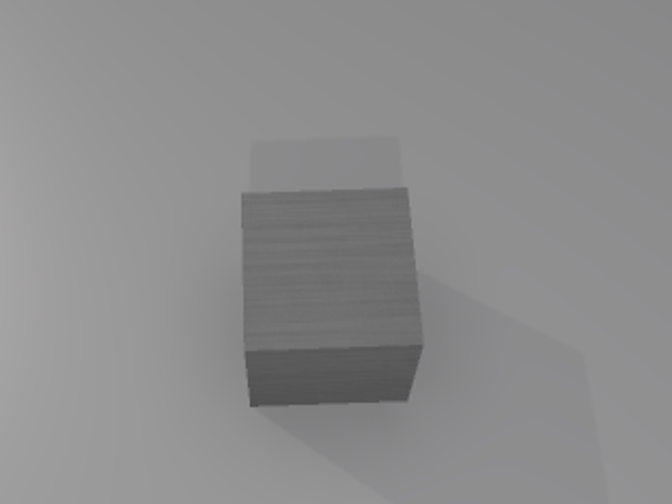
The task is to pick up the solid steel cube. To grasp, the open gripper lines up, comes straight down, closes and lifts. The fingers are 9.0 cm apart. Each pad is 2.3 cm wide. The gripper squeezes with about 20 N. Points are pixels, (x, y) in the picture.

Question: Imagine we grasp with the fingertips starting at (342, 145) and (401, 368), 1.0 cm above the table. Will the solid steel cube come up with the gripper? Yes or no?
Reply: No
